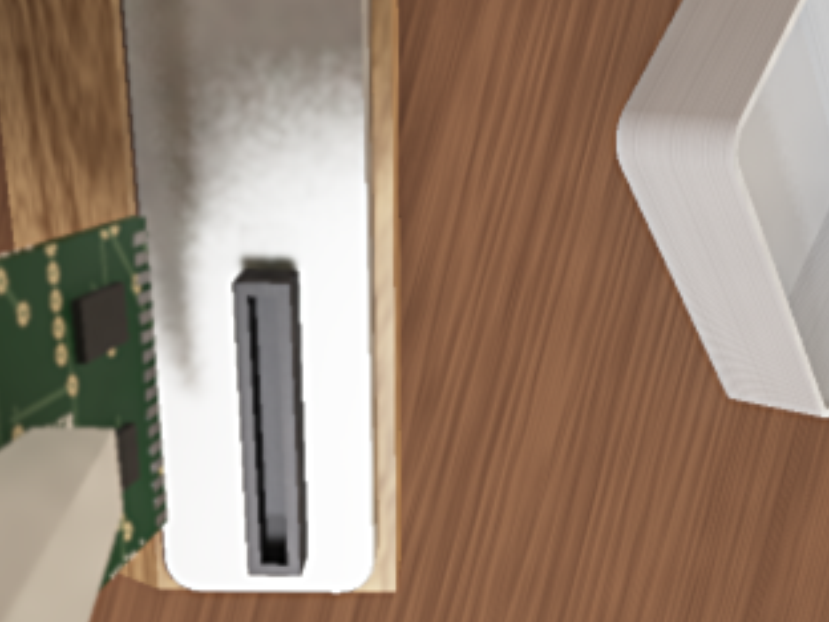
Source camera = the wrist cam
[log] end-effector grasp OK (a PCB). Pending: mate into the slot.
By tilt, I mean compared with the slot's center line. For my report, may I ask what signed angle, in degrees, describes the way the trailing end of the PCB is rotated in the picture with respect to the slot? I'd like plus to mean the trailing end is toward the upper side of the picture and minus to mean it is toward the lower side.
+2°
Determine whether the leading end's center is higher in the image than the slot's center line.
Yes
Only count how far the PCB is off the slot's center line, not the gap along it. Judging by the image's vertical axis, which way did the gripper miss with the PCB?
Up
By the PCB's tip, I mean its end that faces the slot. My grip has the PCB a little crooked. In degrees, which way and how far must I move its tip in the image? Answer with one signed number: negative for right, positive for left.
6°
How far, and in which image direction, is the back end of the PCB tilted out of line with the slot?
6° to the left
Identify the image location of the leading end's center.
[151, 373]
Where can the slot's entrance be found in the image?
[268, 435]
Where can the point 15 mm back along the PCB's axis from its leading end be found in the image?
[96, 409]
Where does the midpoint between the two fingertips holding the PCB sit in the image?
[28, 464]
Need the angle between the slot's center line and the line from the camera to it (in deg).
20
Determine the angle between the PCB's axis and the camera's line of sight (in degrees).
24
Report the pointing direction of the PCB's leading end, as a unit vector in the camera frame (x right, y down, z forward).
[0.06, -0.31, 0.95]
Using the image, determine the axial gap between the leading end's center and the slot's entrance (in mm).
18.1
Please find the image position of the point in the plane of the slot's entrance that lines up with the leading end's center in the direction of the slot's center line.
[187, 334]
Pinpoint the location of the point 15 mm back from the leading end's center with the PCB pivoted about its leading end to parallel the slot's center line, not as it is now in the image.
[112, 414]
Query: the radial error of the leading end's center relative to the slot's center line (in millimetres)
15.6
